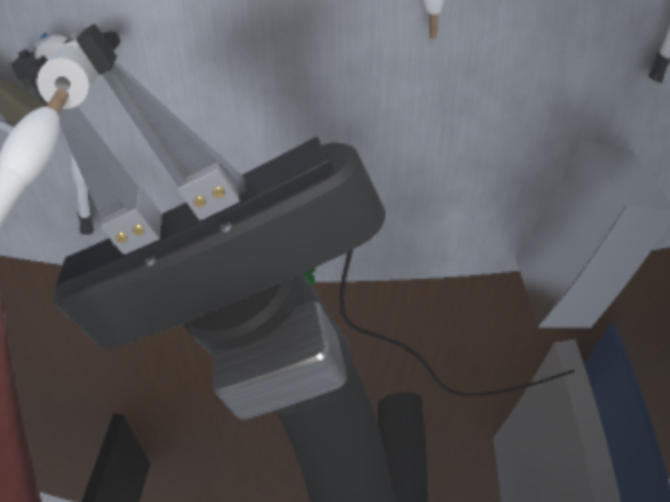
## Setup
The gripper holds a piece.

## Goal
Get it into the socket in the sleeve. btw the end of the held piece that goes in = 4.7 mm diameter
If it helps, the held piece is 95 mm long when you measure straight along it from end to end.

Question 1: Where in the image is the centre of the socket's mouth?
(62, 84)
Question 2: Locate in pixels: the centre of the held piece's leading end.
(62, 94)
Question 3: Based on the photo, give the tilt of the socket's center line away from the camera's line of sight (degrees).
25°
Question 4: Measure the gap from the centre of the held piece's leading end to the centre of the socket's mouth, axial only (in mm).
0.9 mm
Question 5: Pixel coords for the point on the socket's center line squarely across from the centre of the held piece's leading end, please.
(61, 84)
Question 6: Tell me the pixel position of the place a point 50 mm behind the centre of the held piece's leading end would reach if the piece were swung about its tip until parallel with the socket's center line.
(11, 169)
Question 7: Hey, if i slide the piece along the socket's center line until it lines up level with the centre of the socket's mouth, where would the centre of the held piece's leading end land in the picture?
(62, 93)
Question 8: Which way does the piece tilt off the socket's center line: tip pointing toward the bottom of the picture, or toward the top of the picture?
Up
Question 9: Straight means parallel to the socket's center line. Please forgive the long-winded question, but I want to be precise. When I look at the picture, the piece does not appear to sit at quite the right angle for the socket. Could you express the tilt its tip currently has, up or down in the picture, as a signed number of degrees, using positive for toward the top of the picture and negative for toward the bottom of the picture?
+6°
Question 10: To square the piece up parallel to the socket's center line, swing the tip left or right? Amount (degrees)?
Left, 3°
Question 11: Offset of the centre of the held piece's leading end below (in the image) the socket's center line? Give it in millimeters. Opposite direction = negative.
3.3
